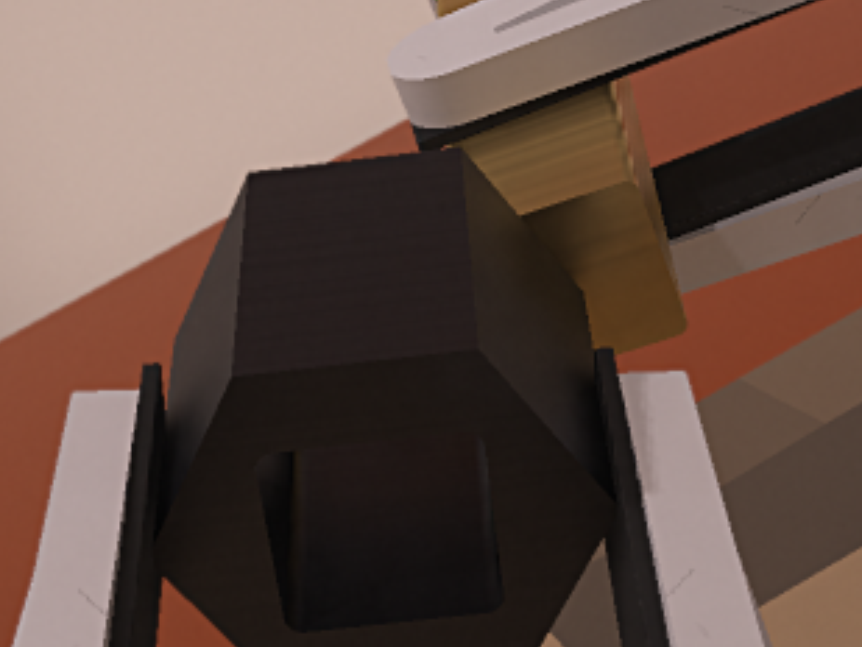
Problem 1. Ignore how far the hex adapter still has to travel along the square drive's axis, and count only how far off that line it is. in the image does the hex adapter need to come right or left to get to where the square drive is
right

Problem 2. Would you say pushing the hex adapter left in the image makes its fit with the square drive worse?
Yes

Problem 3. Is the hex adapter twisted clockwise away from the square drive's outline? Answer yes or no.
Yes
